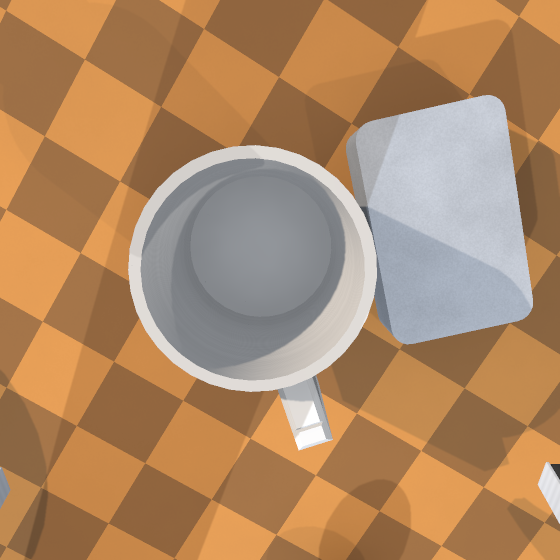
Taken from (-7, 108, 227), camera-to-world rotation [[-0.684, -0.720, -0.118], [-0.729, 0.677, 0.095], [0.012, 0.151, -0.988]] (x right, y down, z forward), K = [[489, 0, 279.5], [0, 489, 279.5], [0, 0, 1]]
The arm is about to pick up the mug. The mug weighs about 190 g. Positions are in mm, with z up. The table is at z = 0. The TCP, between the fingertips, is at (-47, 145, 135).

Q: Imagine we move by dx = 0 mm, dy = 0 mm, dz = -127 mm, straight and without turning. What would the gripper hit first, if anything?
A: The bar of soap

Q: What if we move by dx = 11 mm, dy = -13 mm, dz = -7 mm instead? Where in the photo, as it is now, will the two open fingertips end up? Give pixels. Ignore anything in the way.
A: (27, 385) and (541, 381)

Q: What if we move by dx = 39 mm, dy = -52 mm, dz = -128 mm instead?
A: (176, 184) and (422, 184)
